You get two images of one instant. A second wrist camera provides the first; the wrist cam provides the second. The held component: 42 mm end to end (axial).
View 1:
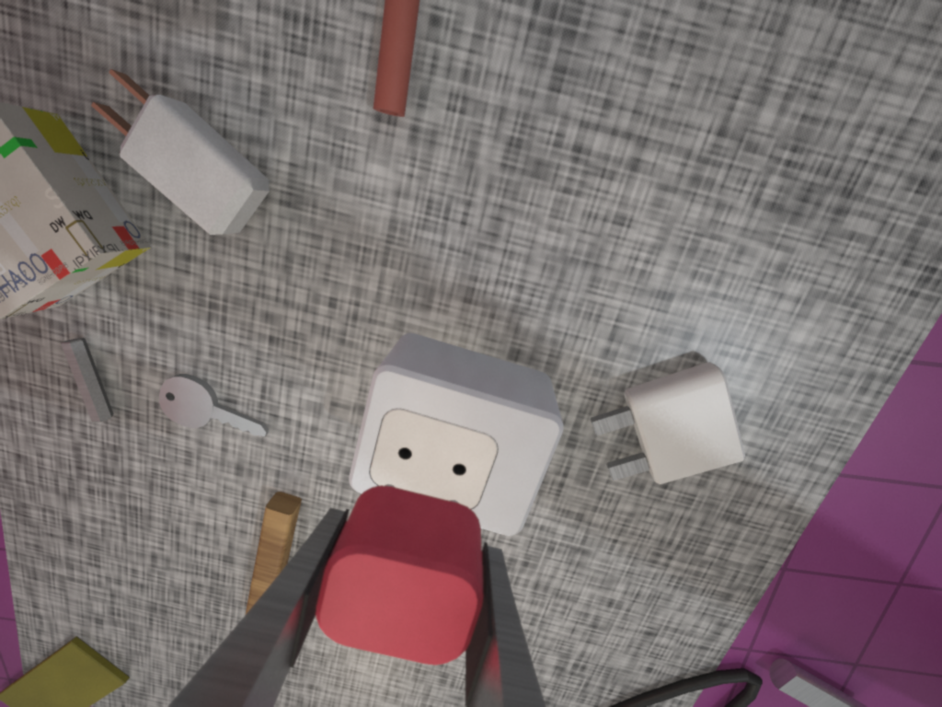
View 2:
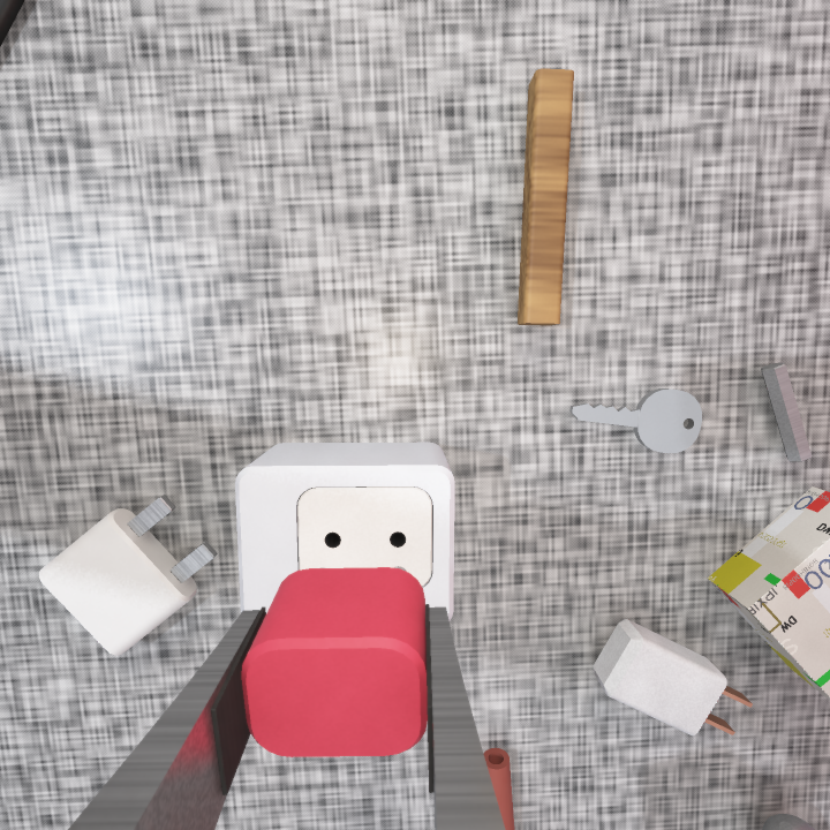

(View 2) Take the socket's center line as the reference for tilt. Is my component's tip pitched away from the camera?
No.

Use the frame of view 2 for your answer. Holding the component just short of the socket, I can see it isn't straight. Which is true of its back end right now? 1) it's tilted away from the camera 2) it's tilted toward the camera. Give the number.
1

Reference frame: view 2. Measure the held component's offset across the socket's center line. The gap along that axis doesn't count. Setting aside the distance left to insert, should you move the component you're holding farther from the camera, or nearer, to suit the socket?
Nearer

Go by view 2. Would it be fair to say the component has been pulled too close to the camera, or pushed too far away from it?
pushed
